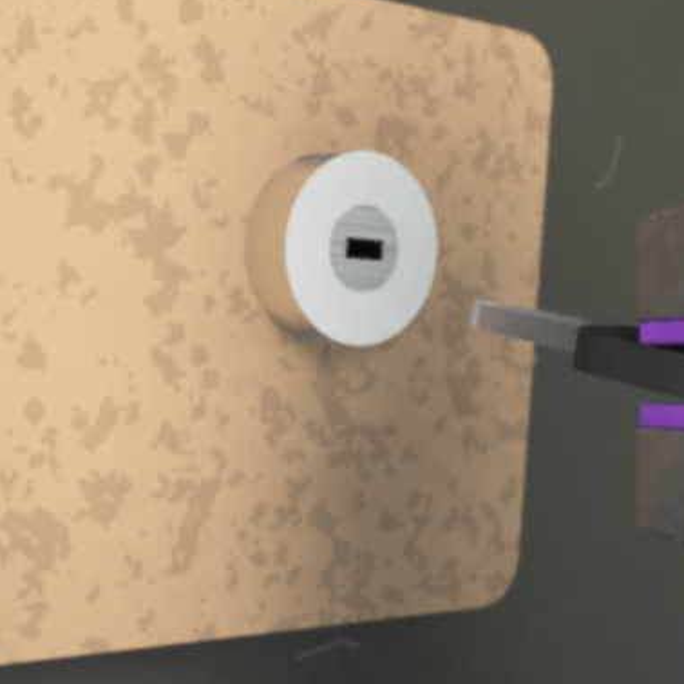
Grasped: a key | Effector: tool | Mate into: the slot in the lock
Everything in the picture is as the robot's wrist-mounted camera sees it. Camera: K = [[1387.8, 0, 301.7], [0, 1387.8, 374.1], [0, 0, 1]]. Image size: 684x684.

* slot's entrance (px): [364, 249]
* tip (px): [479, 312]
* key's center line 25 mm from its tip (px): [672, 357]
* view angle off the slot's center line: 39°
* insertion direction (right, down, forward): [-0.59, -0.09, 0.80]
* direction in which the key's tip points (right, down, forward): [-0.59, -0.20, 0.78]
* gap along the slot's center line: 42.7 mm
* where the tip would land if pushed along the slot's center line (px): [248, 295]
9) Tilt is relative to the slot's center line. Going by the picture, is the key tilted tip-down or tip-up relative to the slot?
tip-up
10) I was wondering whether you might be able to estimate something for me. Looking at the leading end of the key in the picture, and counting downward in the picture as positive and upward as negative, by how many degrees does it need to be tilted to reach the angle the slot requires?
+6°
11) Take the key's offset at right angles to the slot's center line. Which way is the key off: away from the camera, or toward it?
toward
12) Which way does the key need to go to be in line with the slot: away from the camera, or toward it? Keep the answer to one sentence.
It needs to go away from the camera.
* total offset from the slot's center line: 19.8 mm
